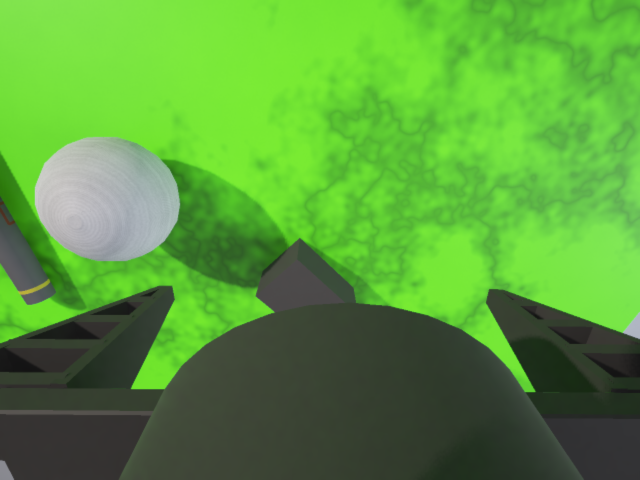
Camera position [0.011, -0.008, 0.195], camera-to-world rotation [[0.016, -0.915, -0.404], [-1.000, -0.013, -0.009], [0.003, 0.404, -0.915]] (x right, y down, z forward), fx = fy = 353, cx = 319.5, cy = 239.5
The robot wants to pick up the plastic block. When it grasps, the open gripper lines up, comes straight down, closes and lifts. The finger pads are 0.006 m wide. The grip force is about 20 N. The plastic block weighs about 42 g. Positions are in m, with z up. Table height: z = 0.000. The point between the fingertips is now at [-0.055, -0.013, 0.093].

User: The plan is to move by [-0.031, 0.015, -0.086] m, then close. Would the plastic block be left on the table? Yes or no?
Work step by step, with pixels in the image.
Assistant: Open fingertips: [210, 259] and [389, 261]
Their height above the table: 0.007 m
Way in: clear.
The fingers overlap it by 0.022 m from their tips.
They meet a corner or a slope.
That's too steep for friction to hold.
Answer: Yes
